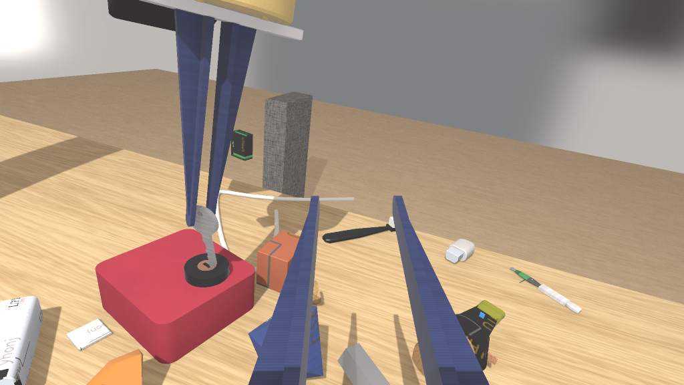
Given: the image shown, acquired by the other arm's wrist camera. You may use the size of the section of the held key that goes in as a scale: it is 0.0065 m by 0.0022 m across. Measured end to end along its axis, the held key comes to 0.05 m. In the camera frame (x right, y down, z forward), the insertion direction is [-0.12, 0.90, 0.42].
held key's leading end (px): (212, 266)
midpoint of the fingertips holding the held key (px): (199, 224)
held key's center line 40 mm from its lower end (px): (203, 219)
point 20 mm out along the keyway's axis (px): (206, 240)
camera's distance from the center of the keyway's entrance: 27.8 cm
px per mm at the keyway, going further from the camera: 0.9
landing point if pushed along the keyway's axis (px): (212, 268)
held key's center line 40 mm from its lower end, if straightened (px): (211, 216)
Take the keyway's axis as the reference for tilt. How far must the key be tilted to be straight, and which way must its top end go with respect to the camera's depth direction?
5.1 degrees, top end away from the camera
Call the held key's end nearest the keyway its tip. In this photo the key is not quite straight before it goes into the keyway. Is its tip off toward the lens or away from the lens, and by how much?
Away from the lens, 5.1°
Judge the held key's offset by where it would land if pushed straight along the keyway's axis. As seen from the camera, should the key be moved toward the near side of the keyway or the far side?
far
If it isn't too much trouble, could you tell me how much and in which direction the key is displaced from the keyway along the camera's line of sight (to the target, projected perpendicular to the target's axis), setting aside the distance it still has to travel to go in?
3.9 mm toward the camera
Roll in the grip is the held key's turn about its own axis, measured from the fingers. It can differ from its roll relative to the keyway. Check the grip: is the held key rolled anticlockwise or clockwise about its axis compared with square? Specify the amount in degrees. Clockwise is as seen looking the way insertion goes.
Can't tell exactly from this view: somewhere between 24.0° anticlockwise and 66.0° anticlockwise. A closer look or another angle would help.
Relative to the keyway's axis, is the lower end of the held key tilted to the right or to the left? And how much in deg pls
right, 6.9°
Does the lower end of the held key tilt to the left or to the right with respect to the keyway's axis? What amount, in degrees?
right, 6.9°
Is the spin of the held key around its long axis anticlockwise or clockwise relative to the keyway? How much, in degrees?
Hard to tell from this view: probably between 15.0° clockwise and 26.0° anticlockwise. A closer look or another angle would help.
